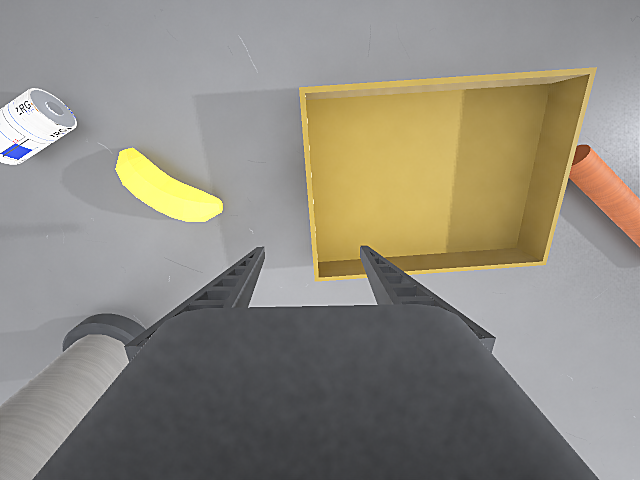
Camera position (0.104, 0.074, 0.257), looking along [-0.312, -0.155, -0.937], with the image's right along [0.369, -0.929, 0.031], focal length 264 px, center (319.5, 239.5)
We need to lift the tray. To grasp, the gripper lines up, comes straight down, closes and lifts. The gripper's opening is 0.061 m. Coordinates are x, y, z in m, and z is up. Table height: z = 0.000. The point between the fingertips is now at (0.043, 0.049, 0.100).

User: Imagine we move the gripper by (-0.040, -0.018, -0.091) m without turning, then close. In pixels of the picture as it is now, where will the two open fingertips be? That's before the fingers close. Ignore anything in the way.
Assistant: (284, 257) and (343, 256)

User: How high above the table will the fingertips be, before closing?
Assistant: 0.010 m

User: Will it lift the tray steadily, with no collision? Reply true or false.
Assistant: true
